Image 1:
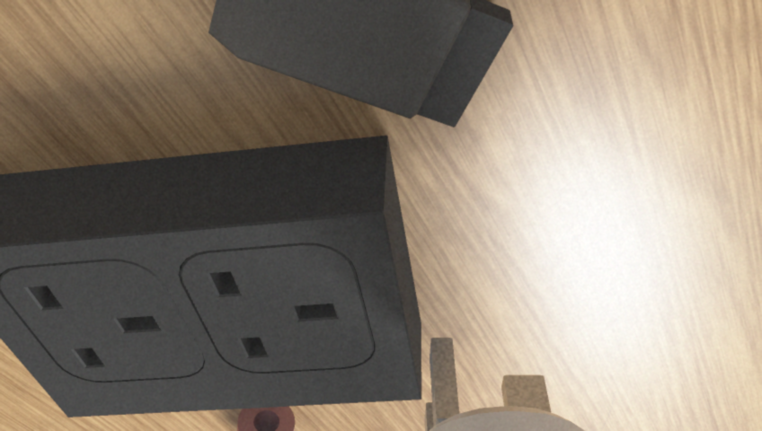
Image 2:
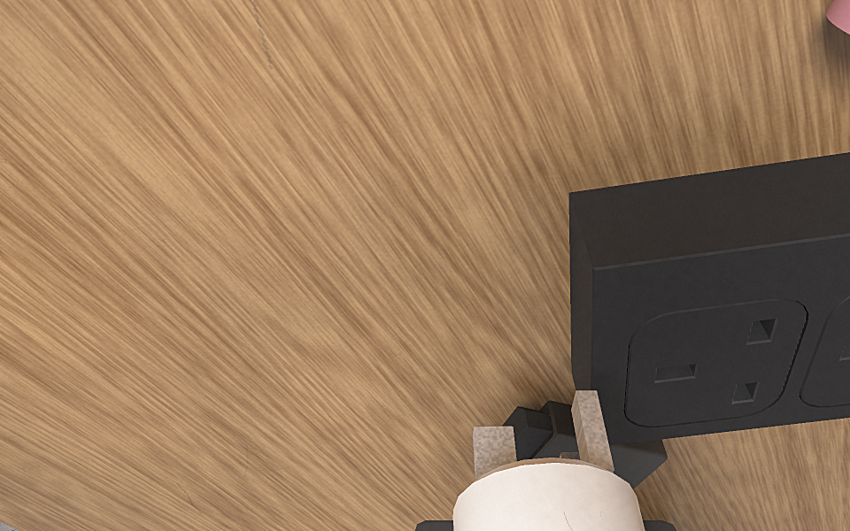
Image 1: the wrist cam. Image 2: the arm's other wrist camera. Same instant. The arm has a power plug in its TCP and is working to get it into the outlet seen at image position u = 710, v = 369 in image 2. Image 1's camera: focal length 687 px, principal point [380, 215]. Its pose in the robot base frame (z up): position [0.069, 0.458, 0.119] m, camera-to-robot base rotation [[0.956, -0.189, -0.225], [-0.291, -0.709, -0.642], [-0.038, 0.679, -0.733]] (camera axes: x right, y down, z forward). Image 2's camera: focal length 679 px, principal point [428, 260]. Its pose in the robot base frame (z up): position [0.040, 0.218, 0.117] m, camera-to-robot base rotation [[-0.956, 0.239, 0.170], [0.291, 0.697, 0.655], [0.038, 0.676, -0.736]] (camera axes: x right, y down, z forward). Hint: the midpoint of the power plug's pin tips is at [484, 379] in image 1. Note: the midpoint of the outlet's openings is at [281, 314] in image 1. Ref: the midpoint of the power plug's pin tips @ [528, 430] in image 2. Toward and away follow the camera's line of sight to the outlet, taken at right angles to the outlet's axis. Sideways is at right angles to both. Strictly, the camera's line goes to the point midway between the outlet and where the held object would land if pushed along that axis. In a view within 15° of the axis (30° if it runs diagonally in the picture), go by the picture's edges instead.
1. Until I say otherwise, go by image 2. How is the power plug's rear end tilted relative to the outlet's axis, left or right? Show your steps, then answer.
Tip at [528, 430]
20 mm back along its center line: [540, 523]
If it were straight, that would be at [544, 523]
The difference has a component of 3.9 px left
At about 5.37 px/mm, that's 3.9 / 5.37 = 0.7 mm
Its rear end leans asin(0.7 / 20) = 2° that way, so its tip points right
Answer: Left
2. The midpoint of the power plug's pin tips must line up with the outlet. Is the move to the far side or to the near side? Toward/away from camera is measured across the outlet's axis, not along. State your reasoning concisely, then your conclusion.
Image 2: tip at [528, 430], outlet at [710, 369]
Image 1: tip at [484, 379], outlet at [281, 314]
Let g be the gap along the axis, d the offset away from image 2's camera, and s the offset to the right in image 2
s ≈ -40.1 mm
In image 2 it looks 0.2 mm out along the axis: 0.83 g + 0.55 d + 0.08 s = 0.2
In image 1 it looks 6.1 mm out along the axis: 0.79 g - 0.52 d + 0.33 s = 6.1
Solving: g = 14.3 mm, d = -15.4 mm
Answer: Far side
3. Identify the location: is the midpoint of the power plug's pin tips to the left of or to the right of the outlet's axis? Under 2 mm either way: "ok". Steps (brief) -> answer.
Tip at [528, 430], outlet at [710, 369]
Gap along the axis ≈ 14.5 mm
Pushed straight in, it lands at [519, 373]
Its miss has a component of 184.1 px left
Scale that way ≈ 4.59 px/mm
Offset = 184.1 / 4.59 = 40.1 mm
Answer: Left
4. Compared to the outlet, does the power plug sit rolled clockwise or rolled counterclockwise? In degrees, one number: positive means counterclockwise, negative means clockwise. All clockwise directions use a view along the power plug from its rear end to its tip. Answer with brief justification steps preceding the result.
Across its tip, its midline runs from [473, 430] to [584, 430]
Matched to the outlet, that would run from [473, 434] to [585, 425]
So it's rolled about 9° clockwise
Answer: -9
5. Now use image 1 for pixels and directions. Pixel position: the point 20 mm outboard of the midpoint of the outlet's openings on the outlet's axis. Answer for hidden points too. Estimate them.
[267, 394]
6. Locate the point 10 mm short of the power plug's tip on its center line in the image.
[490, 424]
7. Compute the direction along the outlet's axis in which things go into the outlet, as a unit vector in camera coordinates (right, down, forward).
[0.04, -0.68, 0.73]
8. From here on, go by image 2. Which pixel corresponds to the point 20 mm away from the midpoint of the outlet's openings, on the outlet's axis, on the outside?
[744, 447]
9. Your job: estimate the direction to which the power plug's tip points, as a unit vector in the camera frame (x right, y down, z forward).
[0.00, -0.68, 0.74]
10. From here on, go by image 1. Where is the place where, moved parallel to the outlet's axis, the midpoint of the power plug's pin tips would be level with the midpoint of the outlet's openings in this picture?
[479, 322]
